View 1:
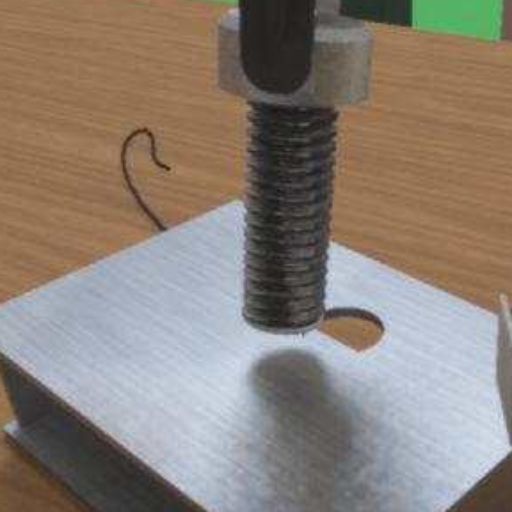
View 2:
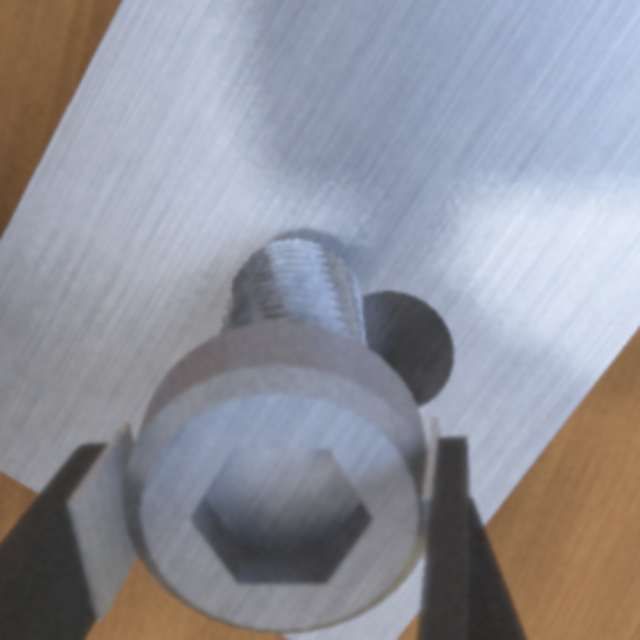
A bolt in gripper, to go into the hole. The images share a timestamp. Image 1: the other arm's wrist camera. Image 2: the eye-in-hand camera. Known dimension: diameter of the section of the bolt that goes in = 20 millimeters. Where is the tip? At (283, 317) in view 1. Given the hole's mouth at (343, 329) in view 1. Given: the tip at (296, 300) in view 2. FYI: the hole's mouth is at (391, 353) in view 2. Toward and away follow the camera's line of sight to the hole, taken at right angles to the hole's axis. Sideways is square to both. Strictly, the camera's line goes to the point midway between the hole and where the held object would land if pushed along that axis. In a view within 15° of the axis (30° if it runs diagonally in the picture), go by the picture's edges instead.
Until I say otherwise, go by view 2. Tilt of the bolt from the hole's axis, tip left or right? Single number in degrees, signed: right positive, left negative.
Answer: -10

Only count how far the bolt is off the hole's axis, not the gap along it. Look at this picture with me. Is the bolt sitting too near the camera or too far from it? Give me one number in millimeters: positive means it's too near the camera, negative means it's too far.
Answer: +3.7 mm

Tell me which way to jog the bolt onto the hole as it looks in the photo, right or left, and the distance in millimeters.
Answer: Right, 17.2 millimeters
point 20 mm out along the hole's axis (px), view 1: (339, 262)
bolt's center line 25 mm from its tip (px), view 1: (287, 217)
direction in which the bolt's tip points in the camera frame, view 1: [-0.10, 0.88, 0.47]
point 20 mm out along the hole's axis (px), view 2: (377, 390)
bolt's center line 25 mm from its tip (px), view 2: (292, 360)
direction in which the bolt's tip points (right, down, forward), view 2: [-0.14, -0.47, 0.87]
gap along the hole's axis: 11.8 mm
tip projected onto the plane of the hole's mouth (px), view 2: (309, 283)
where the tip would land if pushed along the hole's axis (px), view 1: (287, 357)

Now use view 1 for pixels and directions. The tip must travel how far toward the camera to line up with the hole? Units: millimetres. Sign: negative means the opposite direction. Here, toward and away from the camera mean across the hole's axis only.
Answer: -10.0

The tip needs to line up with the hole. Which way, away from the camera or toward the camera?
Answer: away
